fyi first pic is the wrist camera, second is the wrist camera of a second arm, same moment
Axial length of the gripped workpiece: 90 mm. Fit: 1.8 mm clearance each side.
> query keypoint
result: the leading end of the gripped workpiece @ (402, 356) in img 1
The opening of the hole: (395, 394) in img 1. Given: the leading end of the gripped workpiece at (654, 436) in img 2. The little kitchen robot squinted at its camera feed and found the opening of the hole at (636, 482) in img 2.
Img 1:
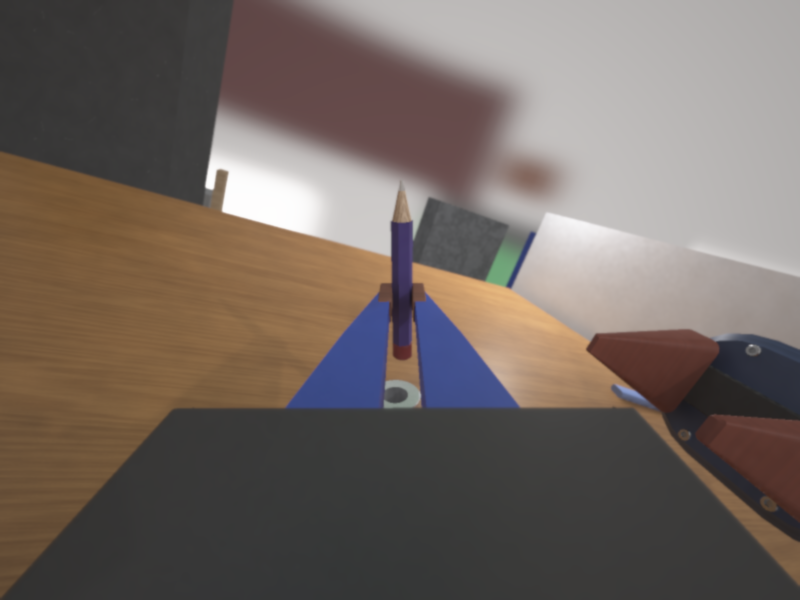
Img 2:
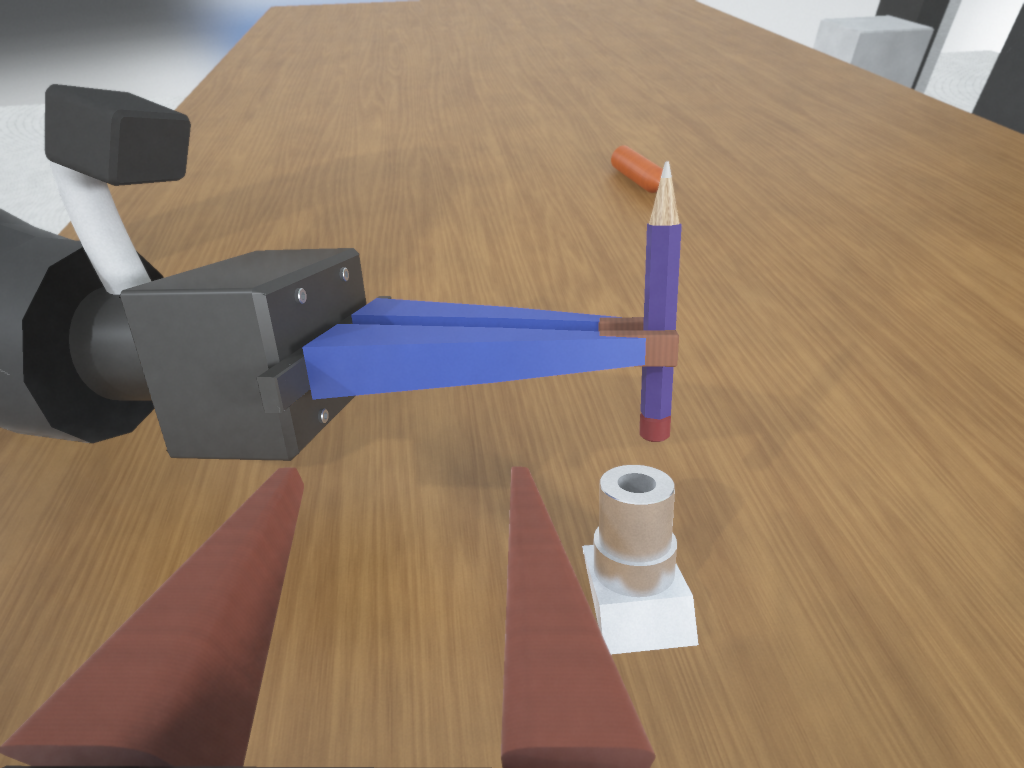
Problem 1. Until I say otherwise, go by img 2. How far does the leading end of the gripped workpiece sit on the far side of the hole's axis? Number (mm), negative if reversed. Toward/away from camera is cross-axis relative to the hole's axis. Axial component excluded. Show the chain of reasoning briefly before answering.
Img 2: leading end at (654, 436), hole at (636, 482)
Img 1: leading end at (402, 356), hole at (395, 394)
Let g be the gap along the axis, d the offset away from img 2's camera, and s the offset to the right in img 2
s ≈ 5.6 mm
In img 2 it looks 16.4 mm out along the axis: 0.86 g + 0.52 d - 0.01 s = 16.4
In img 1 it looks 4.1 mm across the axis (right is positive): -0.99 d + 0.11 s = 4.1
Solving: g = 21.3 mm, d = -3.5 mm
Answer: -3.5

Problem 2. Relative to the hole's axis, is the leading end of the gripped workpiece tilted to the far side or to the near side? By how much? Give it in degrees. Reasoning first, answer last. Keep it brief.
If it were straight, the gripped workpiece would be seen about 63° from end-on
It's seen about 63° from end-on
Its rear end leans 63 - 63 = 0°
Answer: 0°
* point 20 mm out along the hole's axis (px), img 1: (394, 363)
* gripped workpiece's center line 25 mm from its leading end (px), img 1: (402, 314)
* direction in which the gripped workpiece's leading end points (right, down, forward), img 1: [0.01, 0.92, 0.38]
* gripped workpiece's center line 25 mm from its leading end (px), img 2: (657, 369)
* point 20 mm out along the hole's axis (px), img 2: (638, 434)
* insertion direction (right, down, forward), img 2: [0.04, 0.93, 0.38]
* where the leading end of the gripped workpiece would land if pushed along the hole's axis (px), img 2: (652, 488)
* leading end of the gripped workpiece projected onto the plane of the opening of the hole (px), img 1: (402, 388)

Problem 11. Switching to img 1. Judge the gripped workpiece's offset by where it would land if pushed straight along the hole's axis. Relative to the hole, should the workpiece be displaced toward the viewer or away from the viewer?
Toward the viewer
